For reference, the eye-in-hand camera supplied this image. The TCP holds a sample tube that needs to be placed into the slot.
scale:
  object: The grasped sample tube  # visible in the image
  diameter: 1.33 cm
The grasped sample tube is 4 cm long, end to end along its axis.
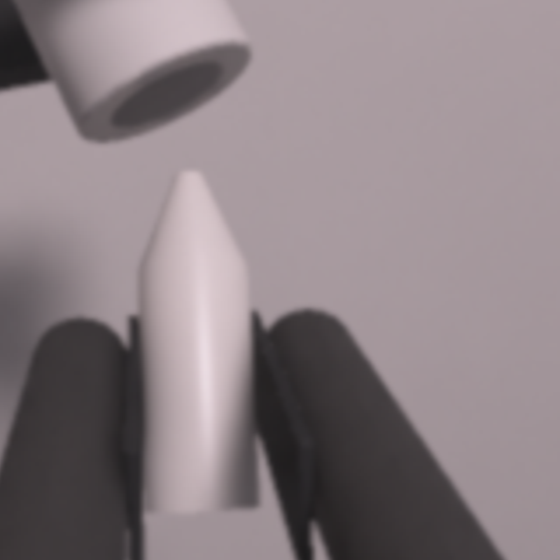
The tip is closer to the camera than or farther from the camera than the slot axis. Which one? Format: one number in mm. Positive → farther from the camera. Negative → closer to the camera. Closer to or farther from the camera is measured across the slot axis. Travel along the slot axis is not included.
4.5
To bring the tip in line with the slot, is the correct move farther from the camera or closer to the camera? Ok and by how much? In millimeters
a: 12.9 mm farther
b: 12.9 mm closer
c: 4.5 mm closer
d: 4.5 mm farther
c
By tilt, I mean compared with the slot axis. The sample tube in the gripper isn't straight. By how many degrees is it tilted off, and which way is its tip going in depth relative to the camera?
4°, tip away from the camera
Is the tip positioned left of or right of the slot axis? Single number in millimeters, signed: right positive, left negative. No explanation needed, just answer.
-2.1
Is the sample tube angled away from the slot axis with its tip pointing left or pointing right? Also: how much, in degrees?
right, 23°
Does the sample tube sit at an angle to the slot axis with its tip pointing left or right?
right
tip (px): (187, 174)
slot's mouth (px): (167, 95)
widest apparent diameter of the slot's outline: 126 px
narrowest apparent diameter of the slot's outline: 38 px
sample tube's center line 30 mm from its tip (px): (199, 422)
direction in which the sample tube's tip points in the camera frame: [-0.04, -0.96, 0.27]
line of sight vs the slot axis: 73°
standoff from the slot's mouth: 9.0 mm
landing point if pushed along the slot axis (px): (156, 113)
